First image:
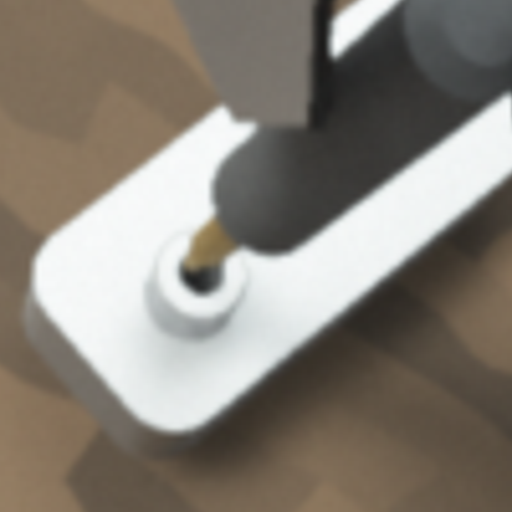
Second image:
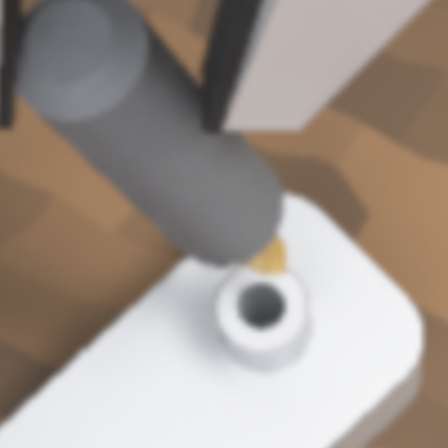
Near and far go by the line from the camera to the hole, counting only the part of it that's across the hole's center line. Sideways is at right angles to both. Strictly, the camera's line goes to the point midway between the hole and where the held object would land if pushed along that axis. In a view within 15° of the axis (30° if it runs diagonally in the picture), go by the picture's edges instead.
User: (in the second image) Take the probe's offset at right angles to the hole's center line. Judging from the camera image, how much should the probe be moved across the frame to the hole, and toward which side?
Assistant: 2.6 mm toward the left
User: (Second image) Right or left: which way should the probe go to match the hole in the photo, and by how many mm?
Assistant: Left, 2.6 mm
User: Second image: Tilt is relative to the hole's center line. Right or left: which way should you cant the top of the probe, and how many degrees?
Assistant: Right, 11 degrees
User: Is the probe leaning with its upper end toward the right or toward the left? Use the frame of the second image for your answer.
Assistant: Its upper end is leaning toward the left.
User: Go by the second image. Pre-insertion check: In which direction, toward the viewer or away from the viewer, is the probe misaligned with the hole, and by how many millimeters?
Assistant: Away from the viewer, 1.0 mm
